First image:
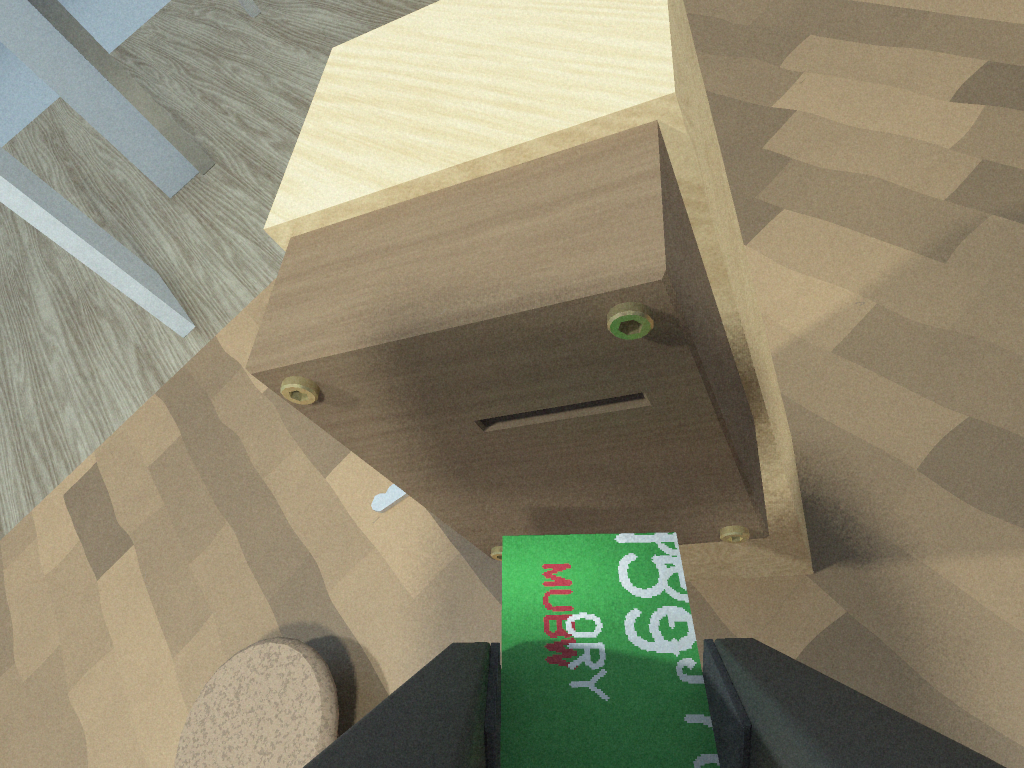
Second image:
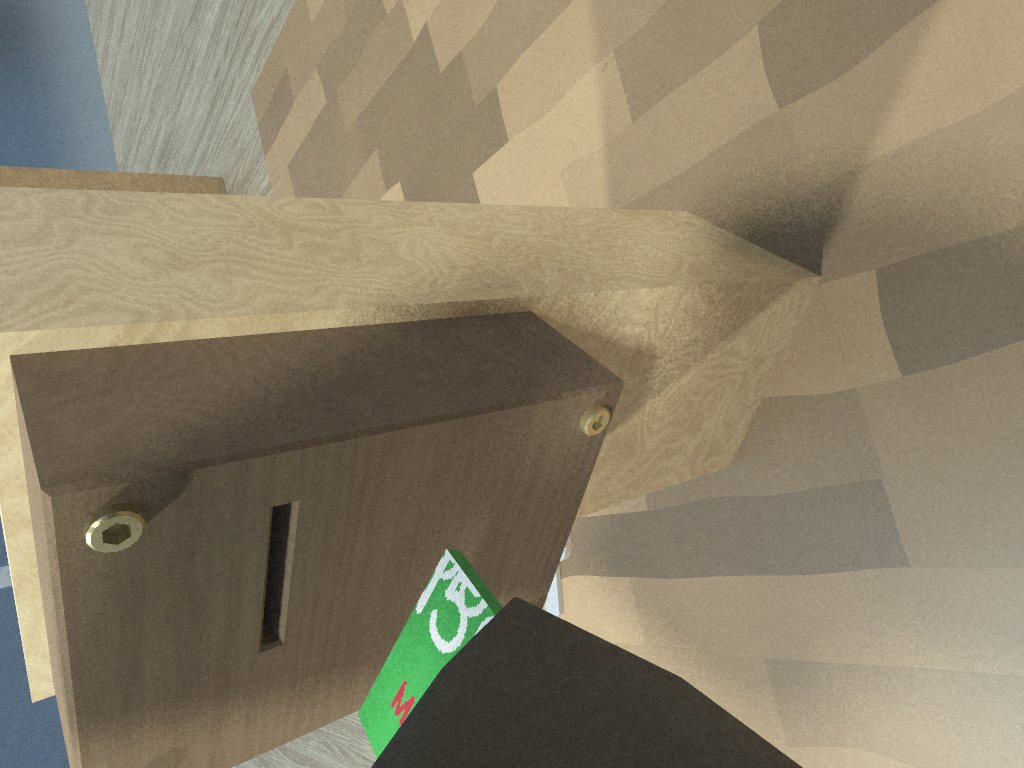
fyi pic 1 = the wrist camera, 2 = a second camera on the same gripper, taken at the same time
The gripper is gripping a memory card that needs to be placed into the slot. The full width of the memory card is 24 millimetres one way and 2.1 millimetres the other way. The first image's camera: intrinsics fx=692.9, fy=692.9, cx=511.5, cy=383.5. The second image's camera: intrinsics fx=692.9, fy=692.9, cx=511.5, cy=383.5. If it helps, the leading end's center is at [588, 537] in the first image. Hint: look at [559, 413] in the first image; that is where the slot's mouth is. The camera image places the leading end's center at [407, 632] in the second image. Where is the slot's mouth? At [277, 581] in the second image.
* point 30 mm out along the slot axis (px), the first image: [548, 634]
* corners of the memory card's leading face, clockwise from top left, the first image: [502, 534], [675, 531], [673, 539], [503, 542]
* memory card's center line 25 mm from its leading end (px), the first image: [605, 728]
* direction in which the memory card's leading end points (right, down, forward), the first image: [0.00, -0.73, 0.68]
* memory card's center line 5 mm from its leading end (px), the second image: [424, 661]
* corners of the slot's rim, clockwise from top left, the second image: [274, 509], [295, 504], [280, 643], [262, 649]
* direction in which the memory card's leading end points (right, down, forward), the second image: [-0.50, -0.40, 0.77]
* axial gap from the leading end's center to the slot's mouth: 14.3 mm
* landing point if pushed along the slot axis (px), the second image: [356, 552]
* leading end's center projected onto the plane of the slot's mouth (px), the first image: [590, 446]
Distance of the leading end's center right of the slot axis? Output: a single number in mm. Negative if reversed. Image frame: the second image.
9.9
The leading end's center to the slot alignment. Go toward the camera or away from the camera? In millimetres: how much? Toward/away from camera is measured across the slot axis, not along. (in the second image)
toward, 3.6 mm
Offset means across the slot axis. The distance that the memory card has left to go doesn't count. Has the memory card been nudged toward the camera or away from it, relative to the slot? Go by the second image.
Away from it
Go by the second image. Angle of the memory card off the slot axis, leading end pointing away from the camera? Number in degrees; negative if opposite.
11
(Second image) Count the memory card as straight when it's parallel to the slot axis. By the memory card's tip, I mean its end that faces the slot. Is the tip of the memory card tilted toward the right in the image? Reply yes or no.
yes
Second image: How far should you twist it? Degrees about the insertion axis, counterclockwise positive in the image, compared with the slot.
+22
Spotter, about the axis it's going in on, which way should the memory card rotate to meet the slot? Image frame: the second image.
Counterclockwise
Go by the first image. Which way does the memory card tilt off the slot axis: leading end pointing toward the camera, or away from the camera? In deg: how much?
away, 10 degrees
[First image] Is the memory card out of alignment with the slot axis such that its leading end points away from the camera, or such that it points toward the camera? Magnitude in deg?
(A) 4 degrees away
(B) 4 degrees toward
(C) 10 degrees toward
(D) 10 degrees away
D
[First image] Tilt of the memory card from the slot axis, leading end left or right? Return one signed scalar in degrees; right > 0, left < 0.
-5
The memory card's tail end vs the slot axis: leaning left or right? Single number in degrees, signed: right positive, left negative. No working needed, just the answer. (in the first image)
5
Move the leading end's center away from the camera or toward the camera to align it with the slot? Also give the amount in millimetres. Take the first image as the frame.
toward, 9.5 mm
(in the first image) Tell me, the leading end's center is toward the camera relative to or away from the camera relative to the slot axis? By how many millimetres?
away, 9.5 mm
